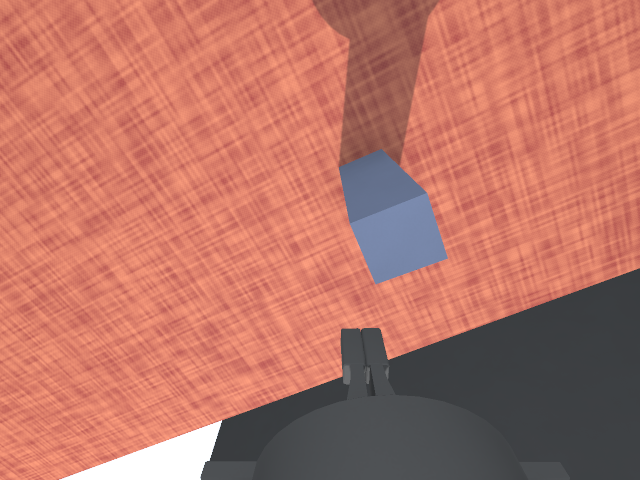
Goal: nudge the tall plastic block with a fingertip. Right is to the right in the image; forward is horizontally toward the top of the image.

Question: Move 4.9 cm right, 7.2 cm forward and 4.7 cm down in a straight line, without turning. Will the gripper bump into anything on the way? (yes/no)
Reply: yes
